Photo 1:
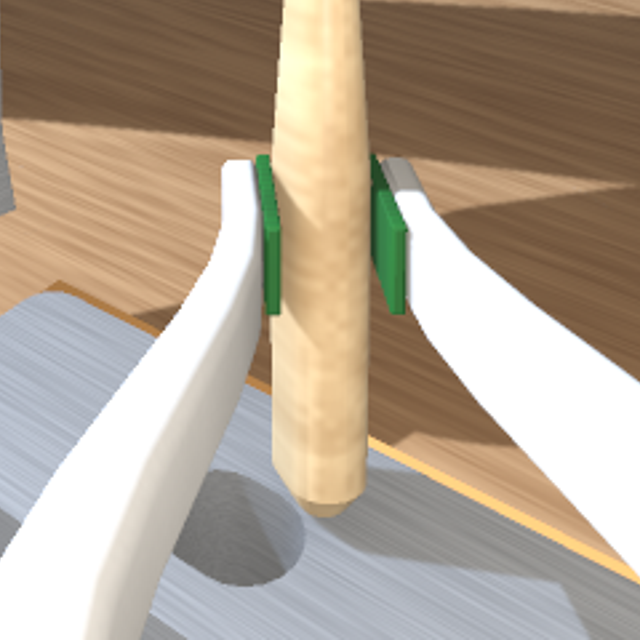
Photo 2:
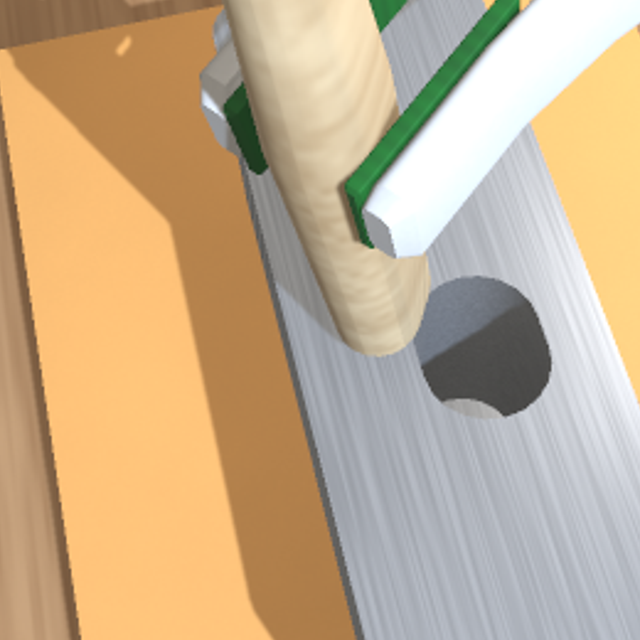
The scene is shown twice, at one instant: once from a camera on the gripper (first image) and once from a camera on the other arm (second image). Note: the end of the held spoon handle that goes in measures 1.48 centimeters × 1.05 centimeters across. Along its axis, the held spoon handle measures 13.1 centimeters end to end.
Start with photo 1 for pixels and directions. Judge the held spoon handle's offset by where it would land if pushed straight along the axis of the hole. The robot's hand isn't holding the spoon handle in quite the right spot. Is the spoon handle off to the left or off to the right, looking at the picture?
It's off to the right.
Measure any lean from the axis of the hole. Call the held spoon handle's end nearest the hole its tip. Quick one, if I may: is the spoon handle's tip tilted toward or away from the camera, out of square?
Toward
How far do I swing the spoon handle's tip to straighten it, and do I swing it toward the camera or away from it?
9.6°, away from the camera
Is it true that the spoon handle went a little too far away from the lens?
Yes
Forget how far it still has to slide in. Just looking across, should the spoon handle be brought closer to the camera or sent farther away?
closer
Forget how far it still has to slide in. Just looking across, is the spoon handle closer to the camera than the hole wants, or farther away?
farther away
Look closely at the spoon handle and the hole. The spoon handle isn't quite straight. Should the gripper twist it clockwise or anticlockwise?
anticlockwise
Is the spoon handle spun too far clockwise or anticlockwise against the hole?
clockwise
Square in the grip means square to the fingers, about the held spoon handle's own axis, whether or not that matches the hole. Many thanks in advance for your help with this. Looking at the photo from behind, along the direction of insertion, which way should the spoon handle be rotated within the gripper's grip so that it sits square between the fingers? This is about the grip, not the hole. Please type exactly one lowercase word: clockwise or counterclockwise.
clockwise
